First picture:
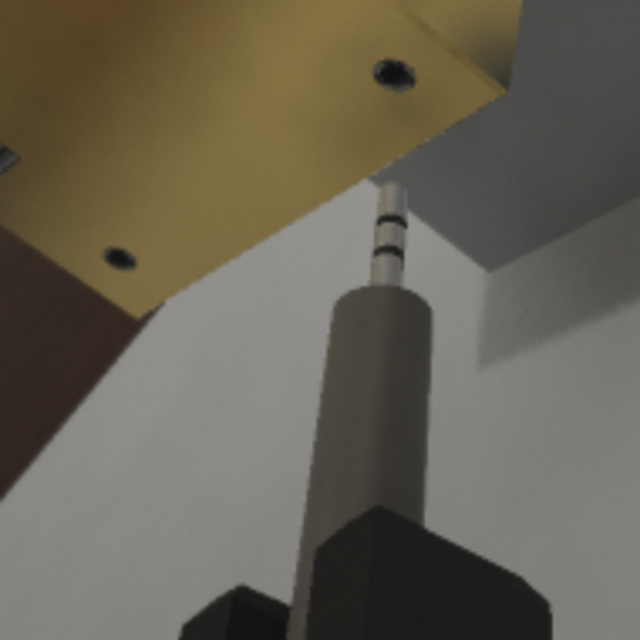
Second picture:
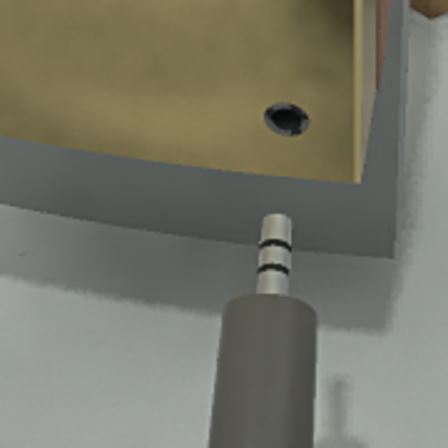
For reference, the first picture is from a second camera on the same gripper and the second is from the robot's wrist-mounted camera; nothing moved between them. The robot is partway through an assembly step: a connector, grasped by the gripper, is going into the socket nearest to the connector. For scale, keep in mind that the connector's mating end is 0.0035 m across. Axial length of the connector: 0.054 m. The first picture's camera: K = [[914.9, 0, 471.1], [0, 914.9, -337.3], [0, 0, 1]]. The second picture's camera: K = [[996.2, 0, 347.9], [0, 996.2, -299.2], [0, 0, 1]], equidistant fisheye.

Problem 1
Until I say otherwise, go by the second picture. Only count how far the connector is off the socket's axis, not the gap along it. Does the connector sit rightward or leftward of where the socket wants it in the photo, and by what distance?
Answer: Rightward, 1.9 mm
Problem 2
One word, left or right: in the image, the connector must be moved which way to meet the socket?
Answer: left
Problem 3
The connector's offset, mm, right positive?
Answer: 1.9 mm
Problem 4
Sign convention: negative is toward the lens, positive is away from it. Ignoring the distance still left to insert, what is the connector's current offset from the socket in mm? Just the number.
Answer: 3.2
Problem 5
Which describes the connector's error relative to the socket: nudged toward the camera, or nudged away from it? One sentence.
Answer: It's nudged away from the camera.
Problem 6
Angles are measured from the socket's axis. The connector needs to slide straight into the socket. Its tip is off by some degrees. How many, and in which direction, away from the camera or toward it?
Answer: 4.5 degrees, toward the camera.
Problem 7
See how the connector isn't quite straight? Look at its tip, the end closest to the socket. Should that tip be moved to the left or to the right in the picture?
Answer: Right
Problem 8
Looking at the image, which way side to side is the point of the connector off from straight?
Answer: Left
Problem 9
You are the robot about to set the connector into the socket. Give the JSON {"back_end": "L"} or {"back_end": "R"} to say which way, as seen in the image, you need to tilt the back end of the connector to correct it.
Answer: {"back_end": "L"}
